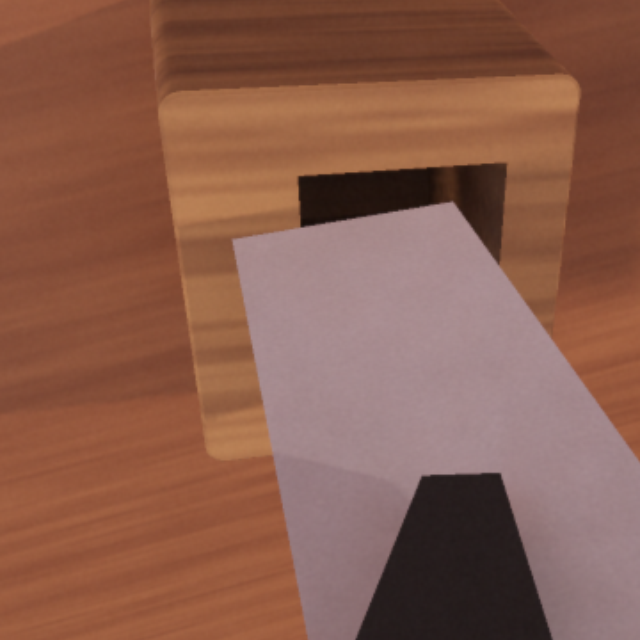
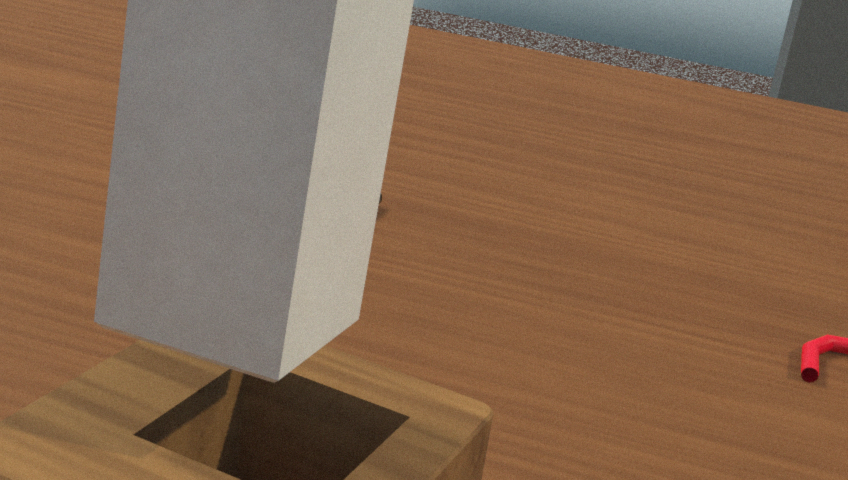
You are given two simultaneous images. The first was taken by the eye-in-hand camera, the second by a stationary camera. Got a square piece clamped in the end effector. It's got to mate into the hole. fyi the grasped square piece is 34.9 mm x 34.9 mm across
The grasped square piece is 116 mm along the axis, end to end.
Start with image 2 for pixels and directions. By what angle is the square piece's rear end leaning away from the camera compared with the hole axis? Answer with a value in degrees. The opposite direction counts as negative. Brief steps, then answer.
If it were straight, the square piece would be seen about 62° from end-on
It's seen about 68° from end-on
Its rear end leans 68 - 62 = 6° away from the camera, so its tip points towards the camera
Answer: 6
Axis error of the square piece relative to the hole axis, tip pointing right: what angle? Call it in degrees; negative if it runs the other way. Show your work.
Tip at [232, 326]
50 mm back along its center line: [270, 52]
If it were straight, that would be at [254, 56]
The difference has a component of 14.9 px right
At about 6.09 px/mm, that's 14.9 / 6.09 = 2.4 mm
Its rear end leans asin(2.4 / 50) = 3° that way, so its tip points left
Answer: -3
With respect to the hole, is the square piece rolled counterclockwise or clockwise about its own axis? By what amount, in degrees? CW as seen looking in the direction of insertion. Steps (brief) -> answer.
Across its tip, its midline runs from [153, 302] to [314, 352]
Matched to the hole, that would run from [158, 299] to [310, 354]
So it's rolled about 6° counterclockwise
Answer: 6° counterclockwise
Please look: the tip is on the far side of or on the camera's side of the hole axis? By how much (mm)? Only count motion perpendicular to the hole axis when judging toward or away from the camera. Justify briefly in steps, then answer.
Image 2: tip at [232, 326], hole at [277, 425]
Image 1: tip at [358, 316], hole at [404, 263]
Let g be the gap along the axis, d the offset away from image 2's camera, and s the offset to the right in image 2
s ≈ -9.7 mm
In image 2 it looks 16.8 mm out along the axis: 0.85 g + 0.53 d + 0.01 s = 16.8
In image 1 it looks 5.0 mm out along the axis: 0.52 g - 0.84 d - 0.14 s = 5.0
Solving: g = 16.3 mm, d = 5.8 mm
Answer: 5.8 mm to the far side
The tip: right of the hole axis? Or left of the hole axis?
Left
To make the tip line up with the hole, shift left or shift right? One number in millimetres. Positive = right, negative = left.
9.7
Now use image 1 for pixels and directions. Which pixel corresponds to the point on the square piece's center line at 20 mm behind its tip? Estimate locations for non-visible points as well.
[381, 374]
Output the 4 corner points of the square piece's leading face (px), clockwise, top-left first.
[240, 242], [444, 207], [460, 381], [278, 418]
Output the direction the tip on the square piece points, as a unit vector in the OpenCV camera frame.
[-0.26, -0.53, 0.81]
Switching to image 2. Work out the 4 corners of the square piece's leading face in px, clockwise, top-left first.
[103, 328], [196, 279], [349, 325], [273, 382]
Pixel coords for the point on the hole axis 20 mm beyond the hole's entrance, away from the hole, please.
[287, 327]
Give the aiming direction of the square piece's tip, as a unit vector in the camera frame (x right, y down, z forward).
[-0.17, 0.94, 0.29]
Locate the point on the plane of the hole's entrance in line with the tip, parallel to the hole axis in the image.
[225, 405]
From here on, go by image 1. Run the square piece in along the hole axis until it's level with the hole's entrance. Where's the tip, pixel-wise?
[342, 268]
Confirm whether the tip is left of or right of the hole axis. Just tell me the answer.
Left
